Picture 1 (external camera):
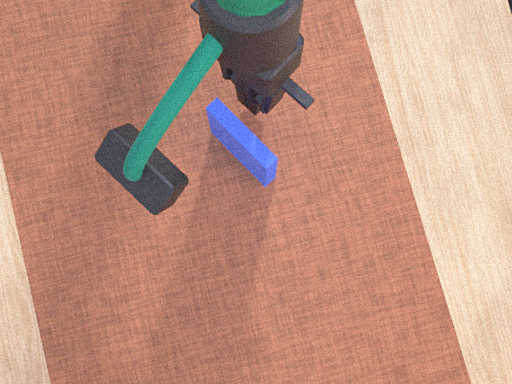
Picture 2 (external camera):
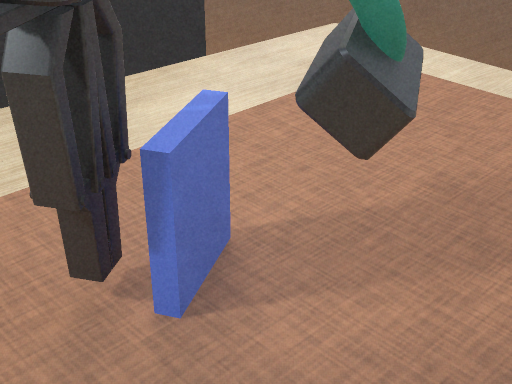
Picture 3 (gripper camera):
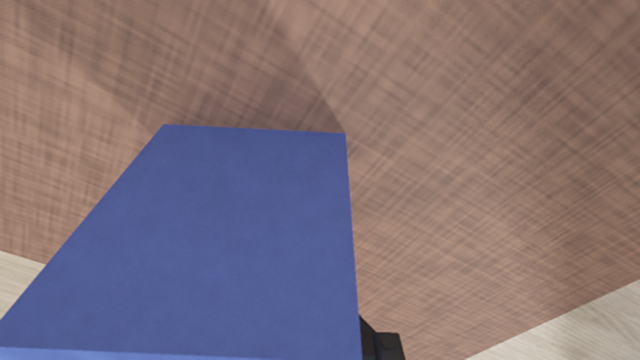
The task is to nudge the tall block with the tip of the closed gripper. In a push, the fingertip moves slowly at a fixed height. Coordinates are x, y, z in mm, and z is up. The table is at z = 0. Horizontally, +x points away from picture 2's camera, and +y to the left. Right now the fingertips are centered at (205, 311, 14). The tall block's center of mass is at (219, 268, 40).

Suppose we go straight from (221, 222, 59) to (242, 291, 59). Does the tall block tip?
Yes
